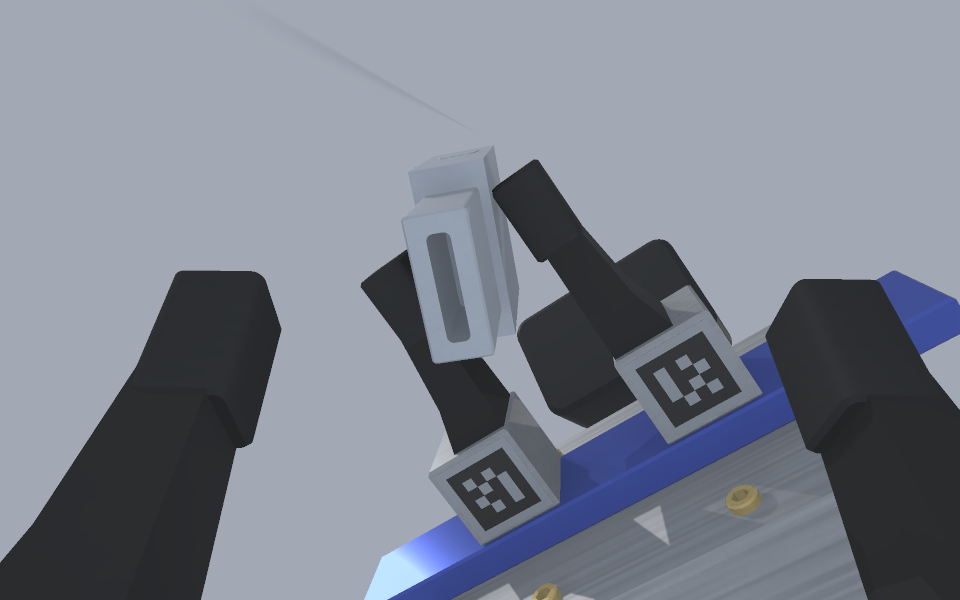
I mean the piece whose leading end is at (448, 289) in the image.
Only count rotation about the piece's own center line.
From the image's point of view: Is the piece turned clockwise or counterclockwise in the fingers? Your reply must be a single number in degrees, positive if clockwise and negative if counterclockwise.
25.0

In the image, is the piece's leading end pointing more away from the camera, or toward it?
toward

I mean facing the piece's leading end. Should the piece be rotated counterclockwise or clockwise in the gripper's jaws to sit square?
counterclockwise

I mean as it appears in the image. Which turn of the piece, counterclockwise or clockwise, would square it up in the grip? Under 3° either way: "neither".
counterclockwise

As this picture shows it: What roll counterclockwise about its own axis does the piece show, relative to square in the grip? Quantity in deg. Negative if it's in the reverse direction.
-25.0
